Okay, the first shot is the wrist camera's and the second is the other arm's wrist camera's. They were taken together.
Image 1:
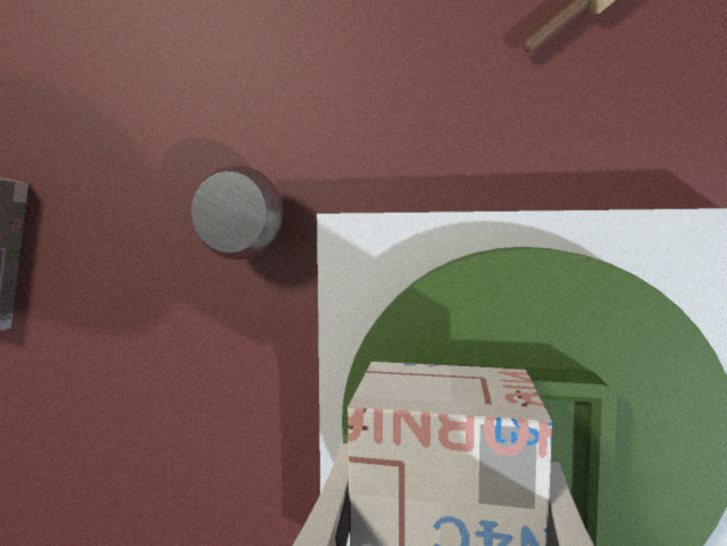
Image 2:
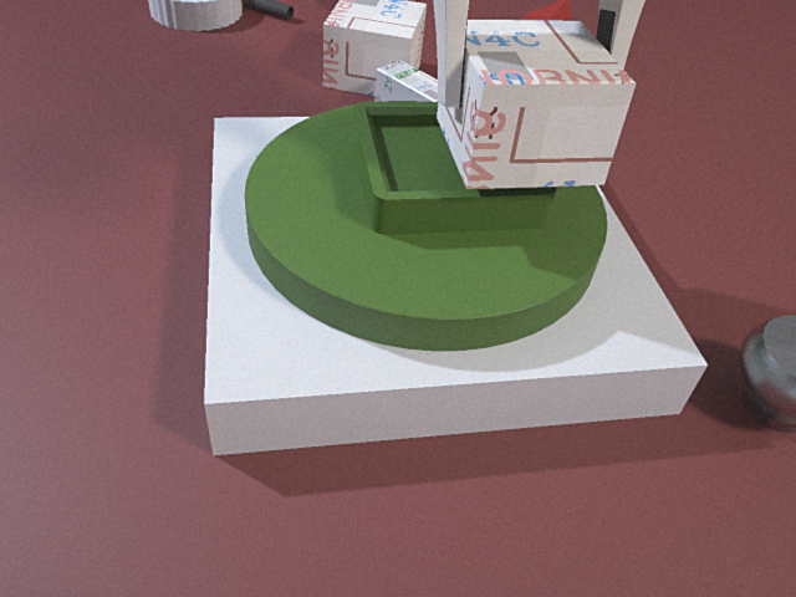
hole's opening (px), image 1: (506, 475)
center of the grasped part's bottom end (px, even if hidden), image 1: (445, 436)
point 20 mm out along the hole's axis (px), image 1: (517, 517)
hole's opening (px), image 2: (449, 145)
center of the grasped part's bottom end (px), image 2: (515, 150)
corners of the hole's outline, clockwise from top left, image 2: (371, 110), (498, 108), (536, 183), (391, 187)
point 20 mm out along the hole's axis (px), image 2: (458, 89)
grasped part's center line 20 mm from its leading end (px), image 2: (528, 91)
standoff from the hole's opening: 5.8 mm
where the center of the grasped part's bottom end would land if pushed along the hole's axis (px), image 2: (512, 165)
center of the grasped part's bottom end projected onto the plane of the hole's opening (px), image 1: (445, 428)

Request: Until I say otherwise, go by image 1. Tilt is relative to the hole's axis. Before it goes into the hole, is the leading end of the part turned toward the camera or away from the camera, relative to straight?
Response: toward

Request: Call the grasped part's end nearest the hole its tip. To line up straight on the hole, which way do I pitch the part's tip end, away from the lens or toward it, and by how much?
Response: Away from the lens, 2°

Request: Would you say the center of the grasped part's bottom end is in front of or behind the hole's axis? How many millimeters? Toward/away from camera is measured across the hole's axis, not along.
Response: 15.4 mm in front

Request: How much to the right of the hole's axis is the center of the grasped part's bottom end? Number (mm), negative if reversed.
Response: -16.1

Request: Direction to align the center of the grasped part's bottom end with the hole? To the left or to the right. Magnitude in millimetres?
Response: 16.1 mm right
